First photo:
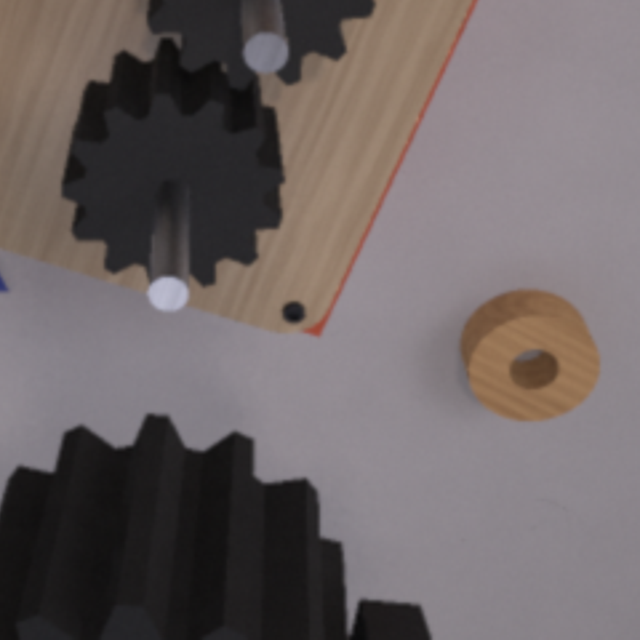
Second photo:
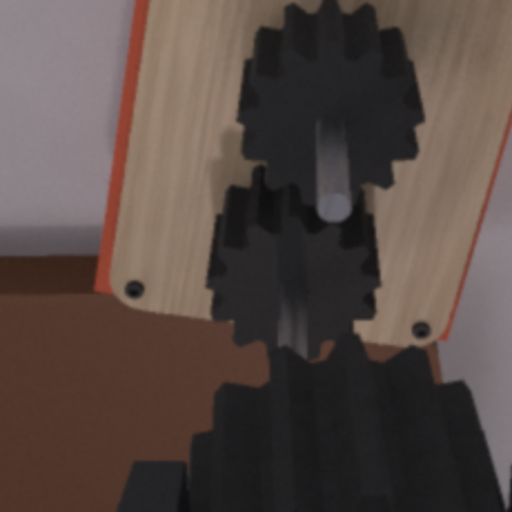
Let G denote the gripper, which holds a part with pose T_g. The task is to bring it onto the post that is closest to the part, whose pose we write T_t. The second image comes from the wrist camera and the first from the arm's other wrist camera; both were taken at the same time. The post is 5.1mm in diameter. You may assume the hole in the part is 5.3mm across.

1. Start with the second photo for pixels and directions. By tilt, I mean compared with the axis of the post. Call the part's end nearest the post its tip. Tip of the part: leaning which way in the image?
Left

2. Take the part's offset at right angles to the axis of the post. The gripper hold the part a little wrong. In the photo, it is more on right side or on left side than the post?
Left side

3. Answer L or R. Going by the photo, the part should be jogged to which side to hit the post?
R

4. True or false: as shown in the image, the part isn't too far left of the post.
False

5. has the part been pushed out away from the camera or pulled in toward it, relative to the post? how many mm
pushed out away from the camera, 2.0 mm

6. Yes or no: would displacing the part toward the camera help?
Yes

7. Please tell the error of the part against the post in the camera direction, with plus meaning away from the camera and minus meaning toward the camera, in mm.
+2.0 mm
